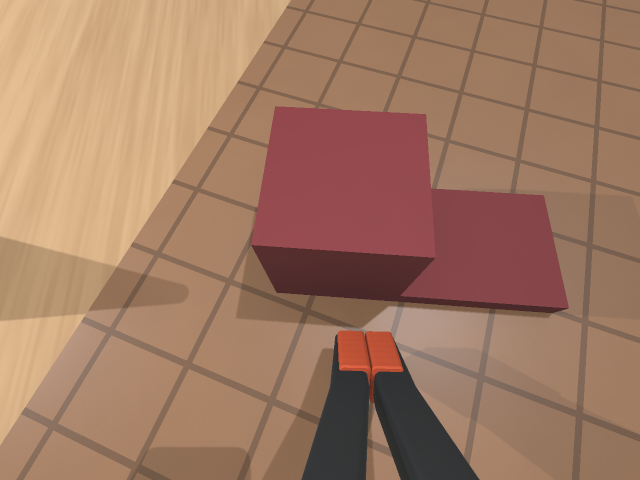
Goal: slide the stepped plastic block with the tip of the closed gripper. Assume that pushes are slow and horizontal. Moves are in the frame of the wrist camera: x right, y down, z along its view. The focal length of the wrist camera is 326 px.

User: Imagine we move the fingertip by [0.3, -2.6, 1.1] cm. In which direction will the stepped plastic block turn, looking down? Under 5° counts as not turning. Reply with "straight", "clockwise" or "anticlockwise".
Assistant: straight

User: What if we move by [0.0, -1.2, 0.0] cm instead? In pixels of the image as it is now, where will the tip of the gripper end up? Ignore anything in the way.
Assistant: [363, 313]

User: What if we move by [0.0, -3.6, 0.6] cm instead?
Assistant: [361, 244]

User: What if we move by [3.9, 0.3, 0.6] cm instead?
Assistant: [466, 350]

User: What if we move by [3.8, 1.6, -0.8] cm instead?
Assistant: [483, 404]
